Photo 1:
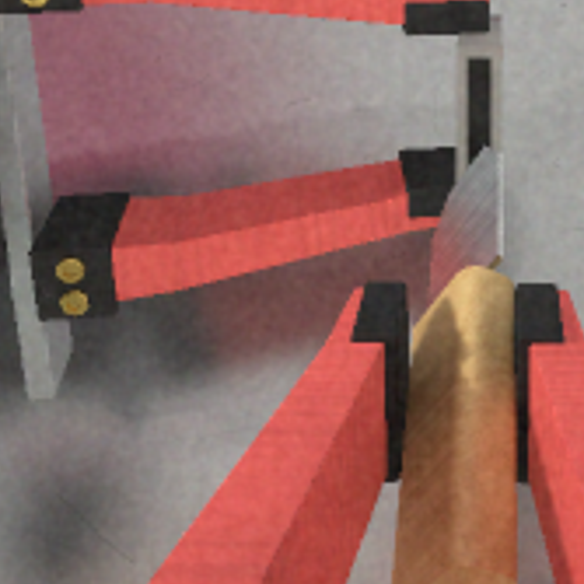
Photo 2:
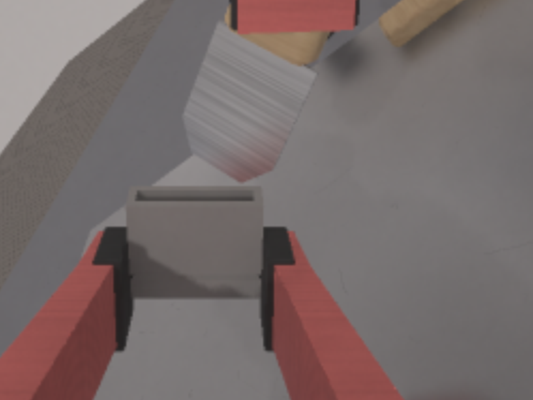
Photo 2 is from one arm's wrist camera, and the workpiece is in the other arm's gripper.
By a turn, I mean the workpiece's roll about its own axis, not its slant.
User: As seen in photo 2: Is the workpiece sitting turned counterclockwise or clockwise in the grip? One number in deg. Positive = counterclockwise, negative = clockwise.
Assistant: -29
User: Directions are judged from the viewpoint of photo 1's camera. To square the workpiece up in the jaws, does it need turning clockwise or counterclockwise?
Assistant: Counterclockwise
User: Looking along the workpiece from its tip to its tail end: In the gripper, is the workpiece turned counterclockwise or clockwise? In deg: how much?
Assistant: Counterclockwise, 29°
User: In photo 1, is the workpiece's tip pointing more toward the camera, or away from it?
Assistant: Away
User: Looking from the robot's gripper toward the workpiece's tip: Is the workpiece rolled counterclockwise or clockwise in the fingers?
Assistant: Clockwise
